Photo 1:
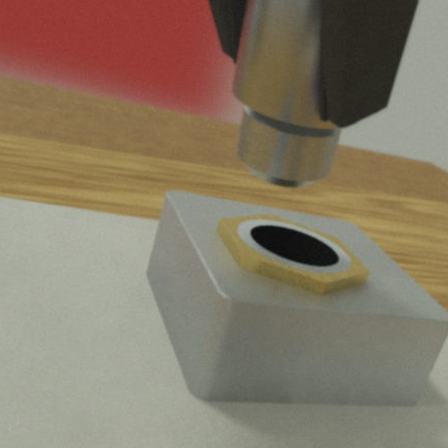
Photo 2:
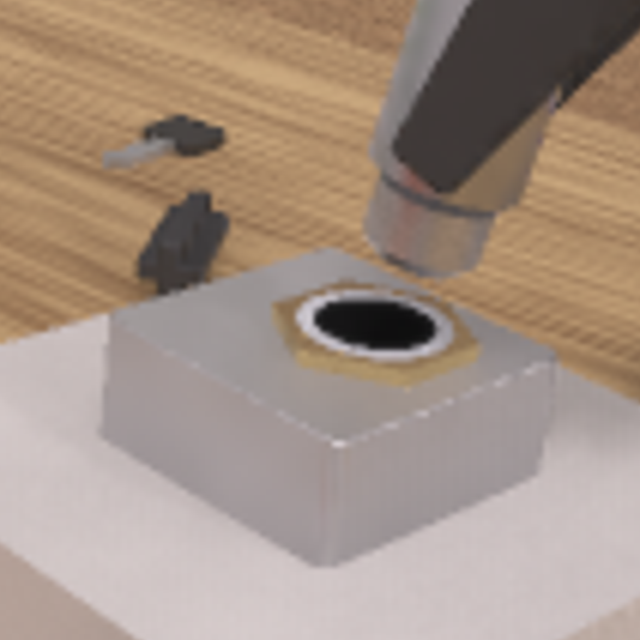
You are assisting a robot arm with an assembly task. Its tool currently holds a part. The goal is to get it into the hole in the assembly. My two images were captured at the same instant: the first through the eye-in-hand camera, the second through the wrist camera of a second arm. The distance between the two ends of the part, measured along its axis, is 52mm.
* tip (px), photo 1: [280, 171]
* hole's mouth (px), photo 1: [294, 245]
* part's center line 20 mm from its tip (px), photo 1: [304, 68]
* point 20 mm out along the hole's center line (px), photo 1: [326, 151]
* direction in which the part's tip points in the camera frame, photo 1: [-0.22, 0.82, 0.53]
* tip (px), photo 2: [415, 258]
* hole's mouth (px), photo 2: [375, 323]
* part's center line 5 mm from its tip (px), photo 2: [425, 228]
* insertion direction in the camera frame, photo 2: [-0.10, 0.97, 0.23]
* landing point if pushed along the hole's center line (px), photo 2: [403, 343]
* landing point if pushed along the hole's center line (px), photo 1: [260, 237]

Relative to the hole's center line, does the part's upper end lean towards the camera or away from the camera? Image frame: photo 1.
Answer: towards

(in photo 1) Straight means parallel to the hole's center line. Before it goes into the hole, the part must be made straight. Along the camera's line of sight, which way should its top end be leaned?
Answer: Away from the camera

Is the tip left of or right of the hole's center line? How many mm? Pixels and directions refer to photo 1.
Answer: 7 mm left

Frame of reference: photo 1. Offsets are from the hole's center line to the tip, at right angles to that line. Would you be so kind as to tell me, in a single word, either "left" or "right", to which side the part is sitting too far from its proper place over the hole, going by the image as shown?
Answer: left

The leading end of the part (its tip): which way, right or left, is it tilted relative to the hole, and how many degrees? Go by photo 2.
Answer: Left, 11.1°
